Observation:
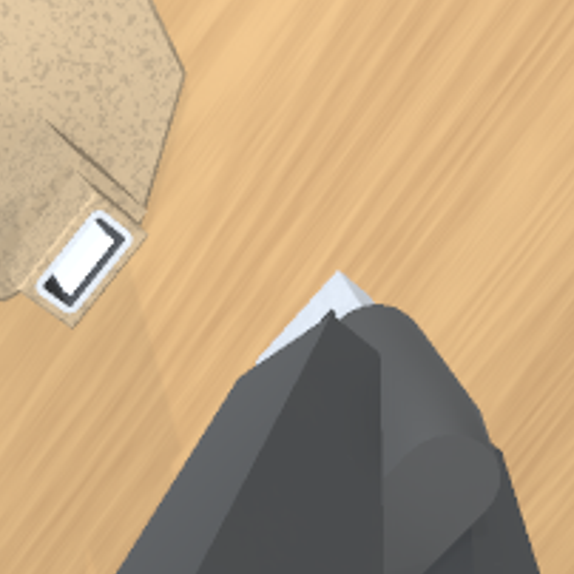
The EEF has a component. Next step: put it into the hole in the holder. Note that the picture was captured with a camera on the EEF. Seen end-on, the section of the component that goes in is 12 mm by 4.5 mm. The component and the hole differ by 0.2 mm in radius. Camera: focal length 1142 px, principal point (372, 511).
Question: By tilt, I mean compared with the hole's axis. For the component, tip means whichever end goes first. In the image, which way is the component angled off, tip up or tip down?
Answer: Tip up

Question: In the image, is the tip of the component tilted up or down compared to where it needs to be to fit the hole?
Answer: up

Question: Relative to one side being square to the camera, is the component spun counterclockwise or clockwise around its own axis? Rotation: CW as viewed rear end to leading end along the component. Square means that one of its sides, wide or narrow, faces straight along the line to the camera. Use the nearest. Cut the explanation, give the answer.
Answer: counterclockwise

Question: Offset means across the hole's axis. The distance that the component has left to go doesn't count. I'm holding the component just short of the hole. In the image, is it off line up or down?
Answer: up

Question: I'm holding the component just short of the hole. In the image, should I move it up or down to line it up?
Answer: down

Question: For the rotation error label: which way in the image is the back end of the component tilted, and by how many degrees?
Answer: Left, 9°

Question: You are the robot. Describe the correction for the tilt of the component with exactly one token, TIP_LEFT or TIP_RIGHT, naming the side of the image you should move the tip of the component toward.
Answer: TIP_LEFT

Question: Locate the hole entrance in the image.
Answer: (84, 262)

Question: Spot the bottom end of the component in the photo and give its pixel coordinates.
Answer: (312, 329)

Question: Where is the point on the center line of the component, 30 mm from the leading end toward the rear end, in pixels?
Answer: (399, 493)

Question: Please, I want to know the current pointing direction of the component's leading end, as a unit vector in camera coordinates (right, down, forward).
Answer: [-0.26, -0.53, 0.81]

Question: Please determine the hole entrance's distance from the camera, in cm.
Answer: 16.4 cm

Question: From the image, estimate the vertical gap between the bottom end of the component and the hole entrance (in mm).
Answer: 58 mm

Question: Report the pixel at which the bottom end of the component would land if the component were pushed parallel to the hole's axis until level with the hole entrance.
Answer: (158, 190)

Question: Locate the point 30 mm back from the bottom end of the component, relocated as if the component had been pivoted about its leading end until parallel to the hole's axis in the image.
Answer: (456, 460)
